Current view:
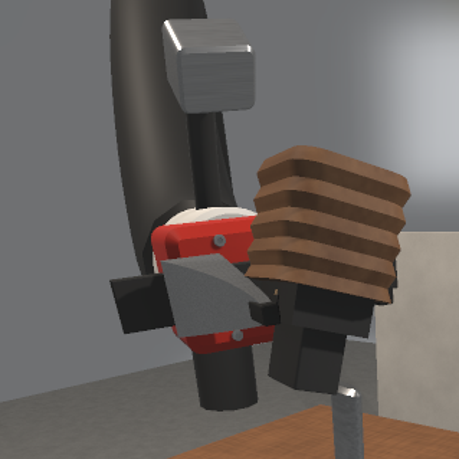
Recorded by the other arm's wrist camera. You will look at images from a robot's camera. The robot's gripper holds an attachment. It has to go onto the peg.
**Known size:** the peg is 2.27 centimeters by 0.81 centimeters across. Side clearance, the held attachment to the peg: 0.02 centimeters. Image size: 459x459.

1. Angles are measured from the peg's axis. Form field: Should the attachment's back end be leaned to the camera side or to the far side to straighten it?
The back end should be leaned 8.0° to the camera side.
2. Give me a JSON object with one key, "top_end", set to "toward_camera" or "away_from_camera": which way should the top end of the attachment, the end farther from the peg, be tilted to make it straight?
{"top_end": "toward_camera"}
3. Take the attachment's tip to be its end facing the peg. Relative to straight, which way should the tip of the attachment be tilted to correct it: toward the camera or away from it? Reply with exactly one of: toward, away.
away
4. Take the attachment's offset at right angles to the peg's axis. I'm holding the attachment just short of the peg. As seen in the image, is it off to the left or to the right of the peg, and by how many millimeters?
To the left, 17 mm
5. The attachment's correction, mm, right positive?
17 mm
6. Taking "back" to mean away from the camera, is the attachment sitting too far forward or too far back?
too far forward
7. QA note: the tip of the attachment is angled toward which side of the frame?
Left
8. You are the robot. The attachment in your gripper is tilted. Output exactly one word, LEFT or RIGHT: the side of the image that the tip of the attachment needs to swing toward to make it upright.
RIGHT
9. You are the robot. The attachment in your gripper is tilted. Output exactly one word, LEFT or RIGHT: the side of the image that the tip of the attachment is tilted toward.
LEFT
